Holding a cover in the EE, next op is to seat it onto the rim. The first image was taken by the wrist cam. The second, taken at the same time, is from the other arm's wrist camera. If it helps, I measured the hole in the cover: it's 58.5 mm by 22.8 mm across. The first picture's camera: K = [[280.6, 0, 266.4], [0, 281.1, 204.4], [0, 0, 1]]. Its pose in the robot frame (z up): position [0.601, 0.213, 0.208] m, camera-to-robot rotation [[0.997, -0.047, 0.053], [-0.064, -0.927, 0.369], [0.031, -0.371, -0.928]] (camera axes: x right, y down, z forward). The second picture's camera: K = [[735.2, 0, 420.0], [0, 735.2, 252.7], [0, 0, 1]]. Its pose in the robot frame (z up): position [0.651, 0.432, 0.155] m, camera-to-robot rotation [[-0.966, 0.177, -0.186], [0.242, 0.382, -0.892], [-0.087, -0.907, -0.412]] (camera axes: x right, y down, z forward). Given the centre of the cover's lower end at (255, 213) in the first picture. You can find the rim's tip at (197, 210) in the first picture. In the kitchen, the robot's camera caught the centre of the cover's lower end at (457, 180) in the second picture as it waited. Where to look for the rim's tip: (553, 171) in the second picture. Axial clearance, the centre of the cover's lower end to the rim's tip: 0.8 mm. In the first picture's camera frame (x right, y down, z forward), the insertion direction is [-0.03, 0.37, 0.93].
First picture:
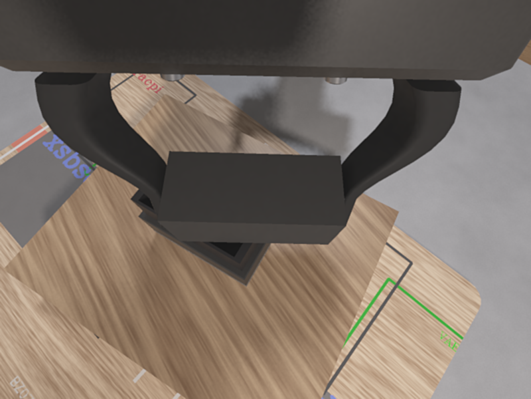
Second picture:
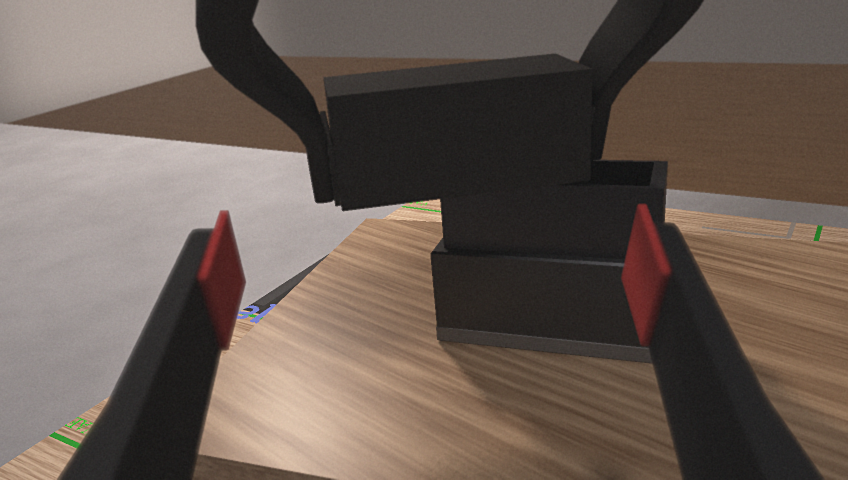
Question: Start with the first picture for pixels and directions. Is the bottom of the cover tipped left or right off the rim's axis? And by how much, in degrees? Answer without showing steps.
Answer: right, 1°
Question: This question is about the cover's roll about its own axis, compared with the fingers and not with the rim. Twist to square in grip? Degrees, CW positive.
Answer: -2°
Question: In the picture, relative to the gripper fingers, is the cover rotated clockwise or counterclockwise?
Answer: It's rotated clockwise.
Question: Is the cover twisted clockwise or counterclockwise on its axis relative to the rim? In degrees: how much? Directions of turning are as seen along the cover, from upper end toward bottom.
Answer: counterclockwise, 29°
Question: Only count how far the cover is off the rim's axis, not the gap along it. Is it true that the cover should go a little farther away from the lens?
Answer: Yes
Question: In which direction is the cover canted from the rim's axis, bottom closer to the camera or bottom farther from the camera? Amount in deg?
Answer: 0°
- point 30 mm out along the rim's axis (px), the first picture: (179, 179)
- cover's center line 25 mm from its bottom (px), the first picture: (253, 189)
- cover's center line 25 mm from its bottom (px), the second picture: (452, 84)
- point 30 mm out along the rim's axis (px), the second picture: (551, 55)
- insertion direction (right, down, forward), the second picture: [0.09, 0.91, 0.41]
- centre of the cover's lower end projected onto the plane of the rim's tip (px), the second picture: (457, 183)
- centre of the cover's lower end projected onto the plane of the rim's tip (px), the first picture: (255, 213)
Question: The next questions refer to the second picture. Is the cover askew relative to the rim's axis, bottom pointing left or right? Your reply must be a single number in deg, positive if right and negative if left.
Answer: -1
